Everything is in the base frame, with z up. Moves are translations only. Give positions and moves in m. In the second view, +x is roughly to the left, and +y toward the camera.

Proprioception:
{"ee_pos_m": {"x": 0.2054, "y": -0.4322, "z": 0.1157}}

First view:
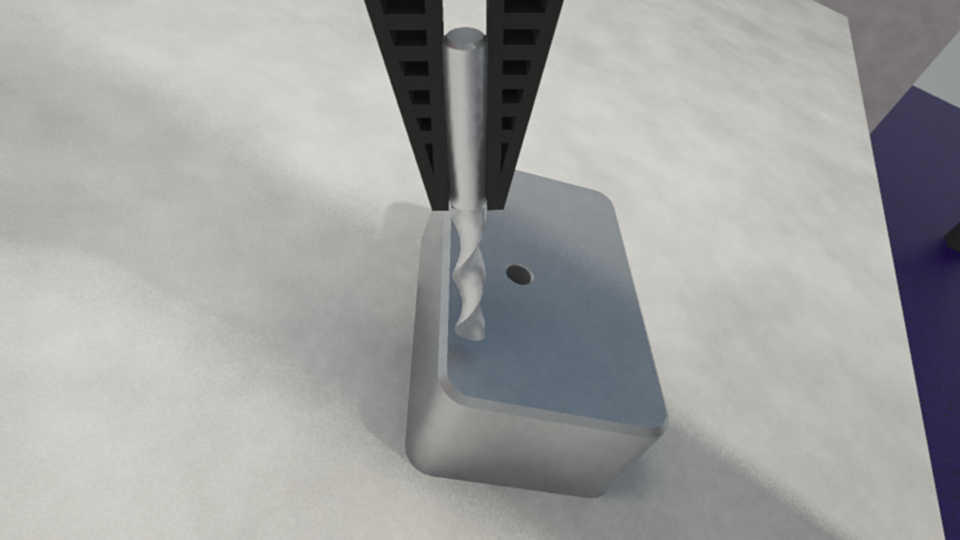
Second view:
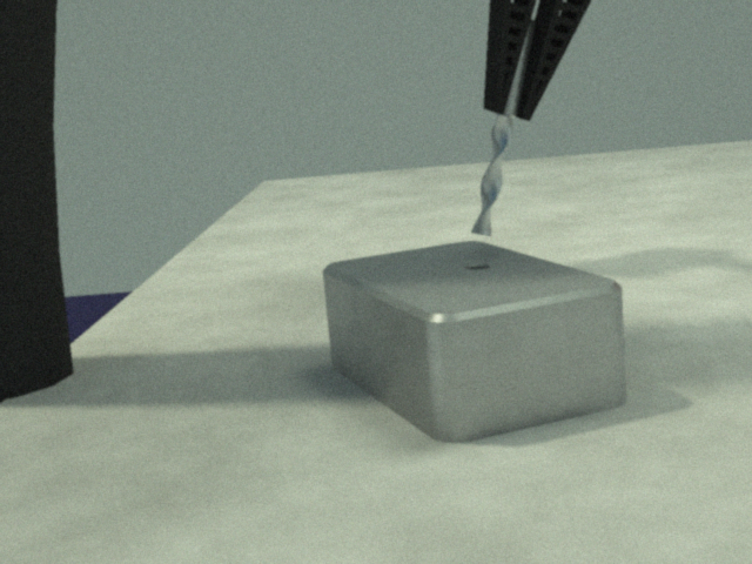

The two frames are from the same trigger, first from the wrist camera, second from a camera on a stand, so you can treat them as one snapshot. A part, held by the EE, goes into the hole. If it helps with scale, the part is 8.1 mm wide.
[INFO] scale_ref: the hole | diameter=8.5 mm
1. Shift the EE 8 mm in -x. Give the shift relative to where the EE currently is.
{"x": -0.0080, "y": 0.0000, "z": 0.0000}
